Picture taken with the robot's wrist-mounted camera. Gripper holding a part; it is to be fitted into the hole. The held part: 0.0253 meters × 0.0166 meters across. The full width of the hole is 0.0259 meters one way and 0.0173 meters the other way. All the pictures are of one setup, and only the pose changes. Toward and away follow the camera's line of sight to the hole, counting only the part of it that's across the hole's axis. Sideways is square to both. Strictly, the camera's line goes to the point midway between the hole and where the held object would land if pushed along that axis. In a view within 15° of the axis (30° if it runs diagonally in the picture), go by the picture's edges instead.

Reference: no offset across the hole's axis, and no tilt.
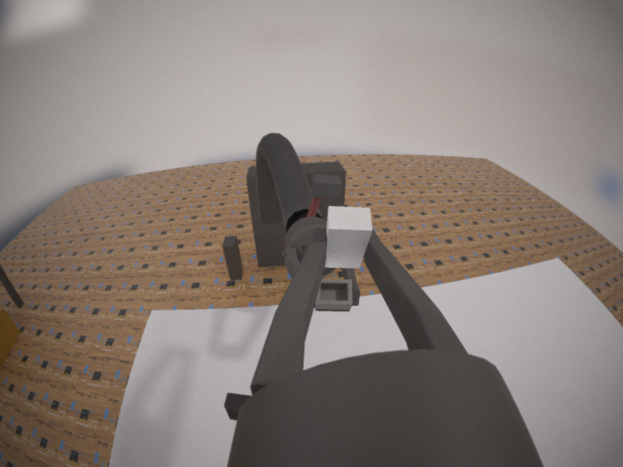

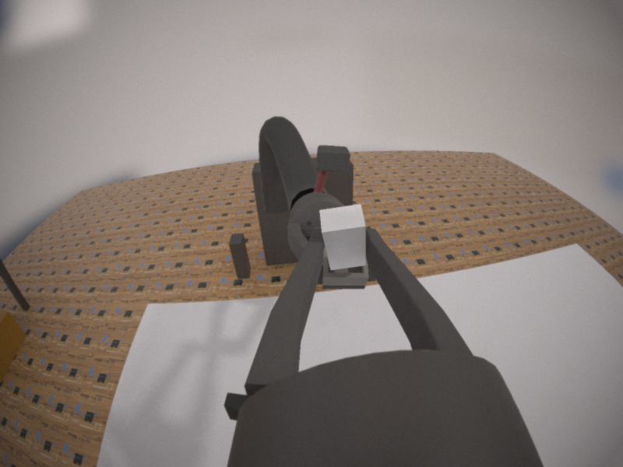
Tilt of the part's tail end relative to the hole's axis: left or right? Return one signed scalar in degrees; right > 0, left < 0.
-8

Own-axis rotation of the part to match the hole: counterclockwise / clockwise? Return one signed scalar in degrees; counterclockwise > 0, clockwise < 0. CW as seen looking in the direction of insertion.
-6

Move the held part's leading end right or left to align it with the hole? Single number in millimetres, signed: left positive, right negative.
0

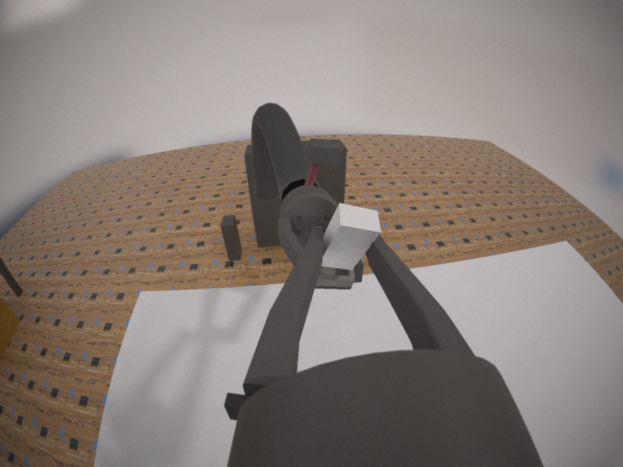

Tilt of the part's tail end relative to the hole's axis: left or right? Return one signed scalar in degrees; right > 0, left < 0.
12

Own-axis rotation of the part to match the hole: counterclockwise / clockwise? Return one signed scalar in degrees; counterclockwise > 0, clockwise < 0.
0

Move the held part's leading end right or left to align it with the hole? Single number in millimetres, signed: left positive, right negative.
1

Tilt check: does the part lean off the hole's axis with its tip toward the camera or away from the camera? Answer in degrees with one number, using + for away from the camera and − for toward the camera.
-9

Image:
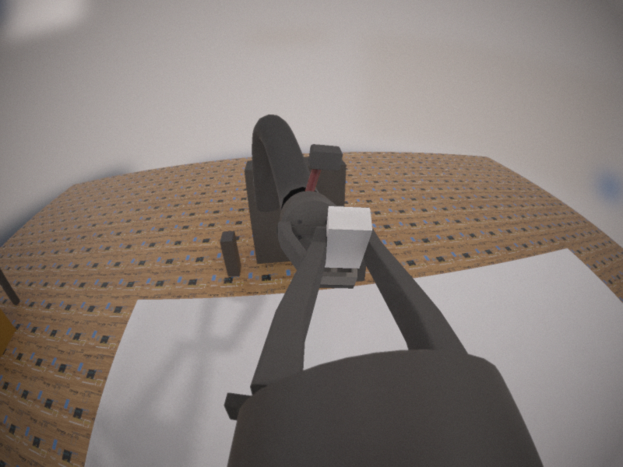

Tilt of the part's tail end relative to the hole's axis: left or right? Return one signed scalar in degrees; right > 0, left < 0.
0

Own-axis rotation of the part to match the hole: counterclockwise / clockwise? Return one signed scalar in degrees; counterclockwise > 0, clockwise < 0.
0

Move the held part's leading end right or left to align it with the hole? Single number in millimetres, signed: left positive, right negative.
5

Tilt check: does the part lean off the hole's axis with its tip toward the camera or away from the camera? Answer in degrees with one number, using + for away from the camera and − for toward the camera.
0

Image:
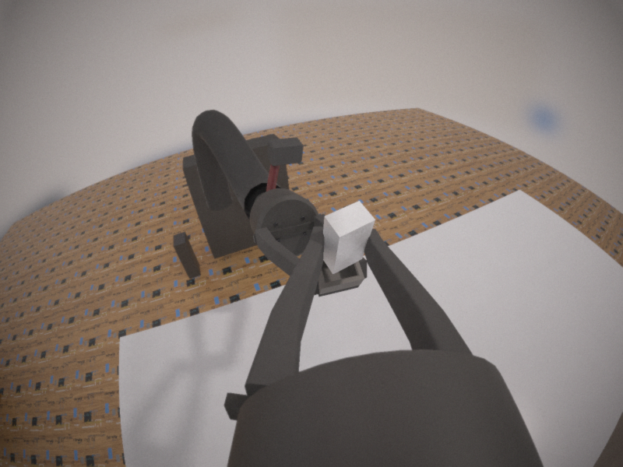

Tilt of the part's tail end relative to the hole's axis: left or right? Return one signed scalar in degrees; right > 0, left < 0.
-5

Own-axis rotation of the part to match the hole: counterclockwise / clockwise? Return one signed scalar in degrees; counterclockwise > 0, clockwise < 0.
-15

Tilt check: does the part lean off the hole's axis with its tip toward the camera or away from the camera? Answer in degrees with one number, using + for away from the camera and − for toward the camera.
-3

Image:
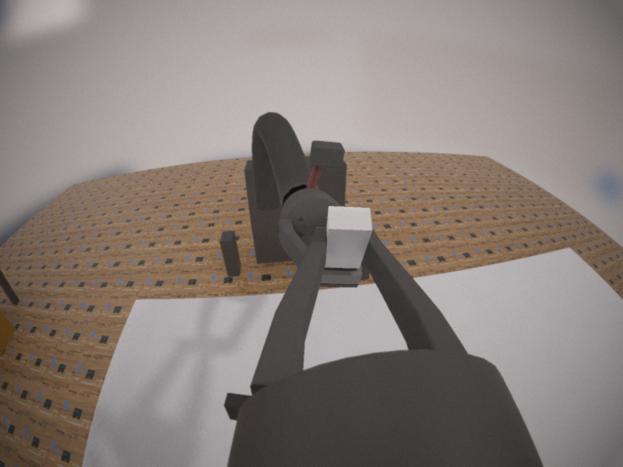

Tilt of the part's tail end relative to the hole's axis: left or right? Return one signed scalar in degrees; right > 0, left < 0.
0

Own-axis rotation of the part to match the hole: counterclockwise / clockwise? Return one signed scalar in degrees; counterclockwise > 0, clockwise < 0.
0

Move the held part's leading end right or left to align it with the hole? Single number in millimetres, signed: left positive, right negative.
2

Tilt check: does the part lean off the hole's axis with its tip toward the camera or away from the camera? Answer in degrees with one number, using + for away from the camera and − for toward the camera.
0

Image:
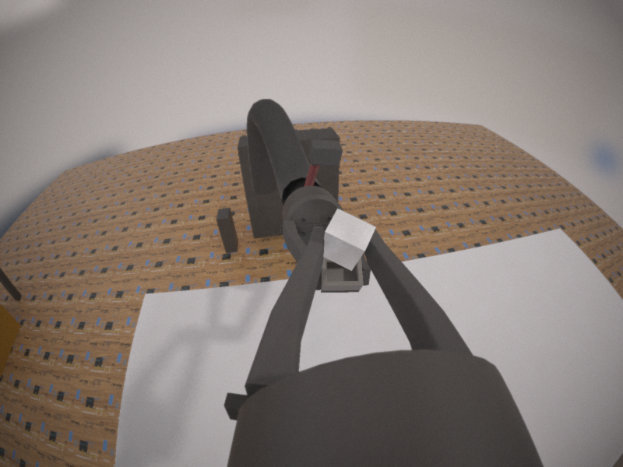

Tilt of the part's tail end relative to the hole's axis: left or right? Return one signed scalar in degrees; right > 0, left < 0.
2

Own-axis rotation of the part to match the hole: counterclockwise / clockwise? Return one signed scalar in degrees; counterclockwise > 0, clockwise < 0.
28

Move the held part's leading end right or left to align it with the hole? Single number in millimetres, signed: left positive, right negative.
-5

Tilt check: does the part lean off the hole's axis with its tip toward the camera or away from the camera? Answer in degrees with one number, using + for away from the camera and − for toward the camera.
6

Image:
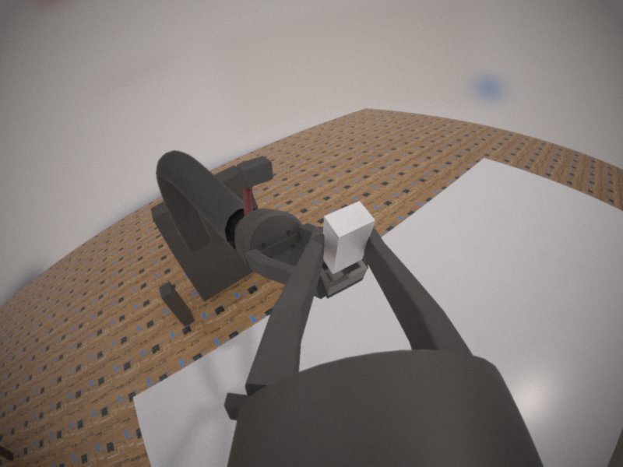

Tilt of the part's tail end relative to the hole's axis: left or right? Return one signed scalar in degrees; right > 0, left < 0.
0

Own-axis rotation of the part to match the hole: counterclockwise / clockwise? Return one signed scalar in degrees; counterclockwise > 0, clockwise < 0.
0

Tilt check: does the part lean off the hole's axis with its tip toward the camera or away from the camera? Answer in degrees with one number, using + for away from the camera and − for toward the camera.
0
